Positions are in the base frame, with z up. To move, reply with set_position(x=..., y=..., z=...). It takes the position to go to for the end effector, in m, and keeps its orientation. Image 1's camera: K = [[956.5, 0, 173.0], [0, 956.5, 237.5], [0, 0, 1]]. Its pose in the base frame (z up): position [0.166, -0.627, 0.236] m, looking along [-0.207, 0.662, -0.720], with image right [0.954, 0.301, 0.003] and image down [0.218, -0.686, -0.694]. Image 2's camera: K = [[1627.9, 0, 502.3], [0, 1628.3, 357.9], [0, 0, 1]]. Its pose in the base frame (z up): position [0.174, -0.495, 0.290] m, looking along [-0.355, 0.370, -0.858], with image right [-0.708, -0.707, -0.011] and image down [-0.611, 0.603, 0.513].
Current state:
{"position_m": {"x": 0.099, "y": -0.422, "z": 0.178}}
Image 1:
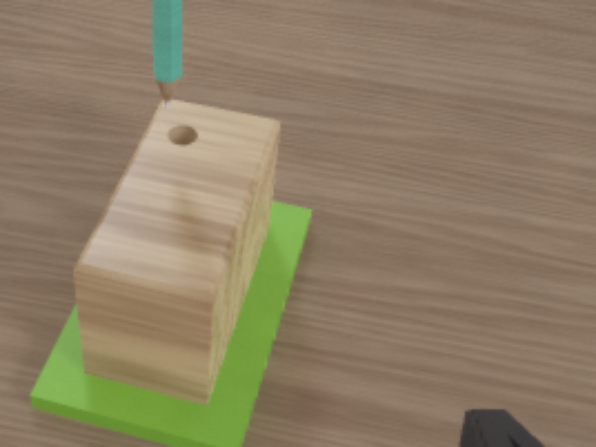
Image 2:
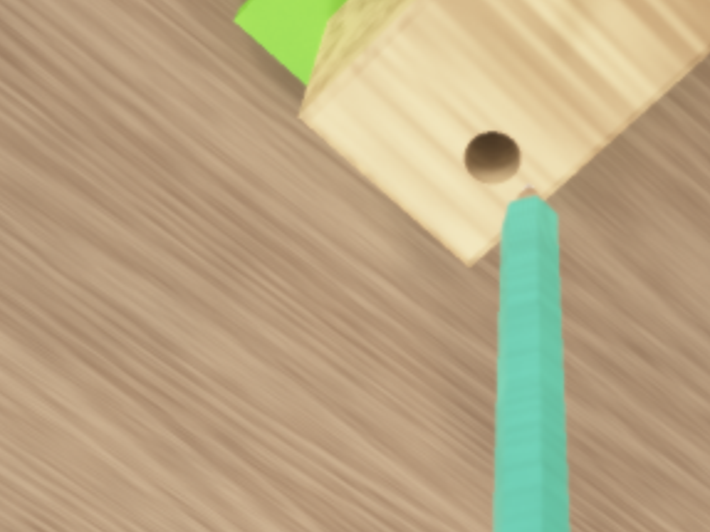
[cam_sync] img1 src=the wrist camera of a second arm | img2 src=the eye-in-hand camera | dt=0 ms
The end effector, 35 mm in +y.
set_position(x=0.099, y=-0.387, z=0.178)
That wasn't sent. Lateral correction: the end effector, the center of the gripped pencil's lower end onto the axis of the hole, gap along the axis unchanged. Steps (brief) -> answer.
Now at {"x": 0.099, "y": -0.422, "z": 0.178}
Move by {"x": 0.003, "y": 0.005, "z": 0.000}
x: 0.099 + 0.003 = 0.102
y: -0.422 + 0.005 = -0.417
z: 0.178 + 0.000 = 0.178
Answer: set_position(x=0.102, y=-0.417, z=0.178)
